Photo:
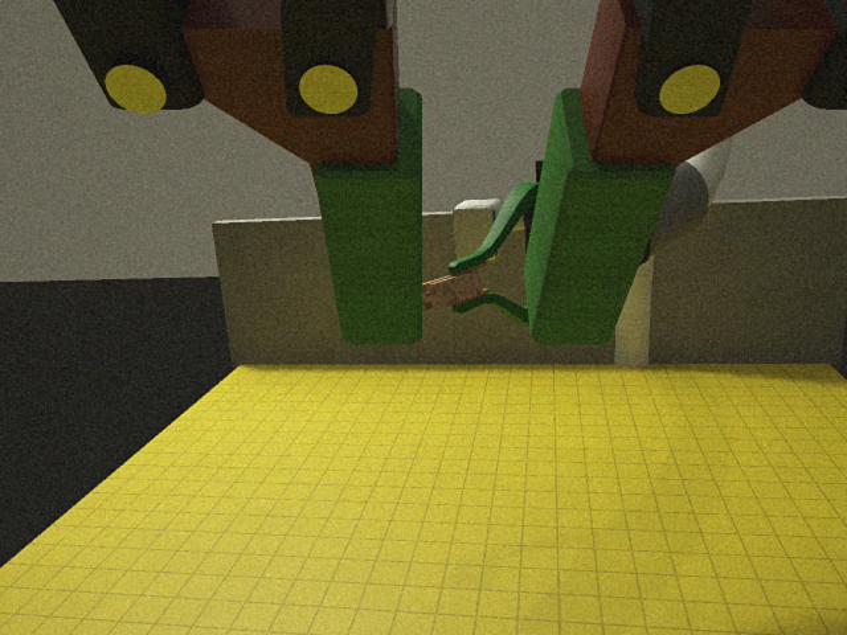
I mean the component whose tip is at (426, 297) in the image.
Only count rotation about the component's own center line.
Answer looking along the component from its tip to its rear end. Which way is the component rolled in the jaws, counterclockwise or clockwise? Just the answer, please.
counterclockwise

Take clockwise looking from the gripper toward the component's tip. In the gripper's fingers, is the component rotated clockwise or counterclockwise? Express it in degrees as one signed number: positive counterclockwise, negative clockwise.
-11
